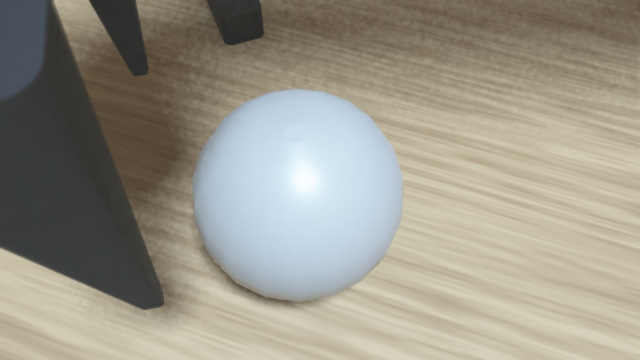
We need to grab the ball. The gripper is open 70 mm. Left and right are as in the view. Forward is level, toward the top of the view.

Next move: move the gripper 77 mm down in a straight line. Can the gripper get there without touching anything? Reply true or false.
false
